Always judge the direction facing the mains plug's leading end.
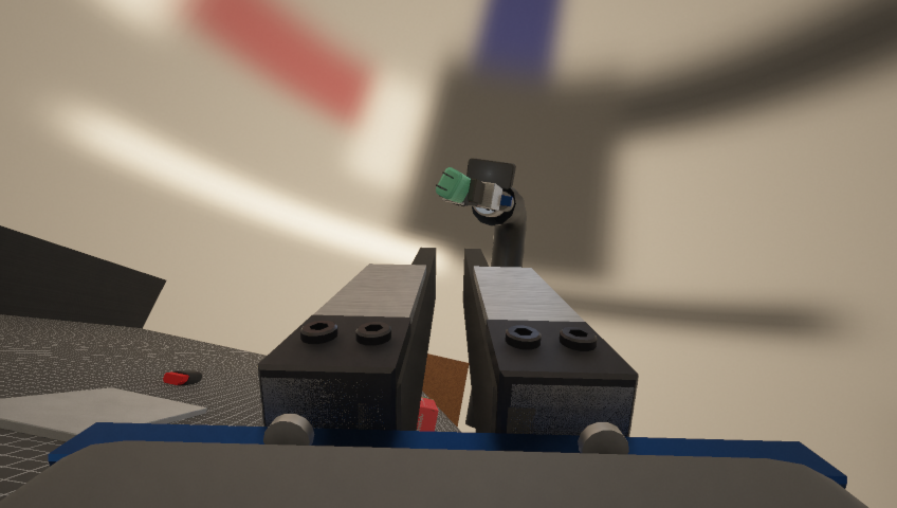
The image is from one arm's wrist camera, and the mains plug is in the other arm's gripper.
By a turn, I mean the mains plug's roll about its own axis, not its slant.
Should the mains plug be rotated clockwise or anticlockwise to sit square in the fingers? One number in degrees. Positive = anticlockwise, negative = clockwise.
20

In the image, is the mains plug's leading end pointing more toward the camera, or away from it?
toward

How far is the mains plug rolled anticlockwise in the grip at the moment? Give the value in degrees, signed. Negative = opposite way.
-20
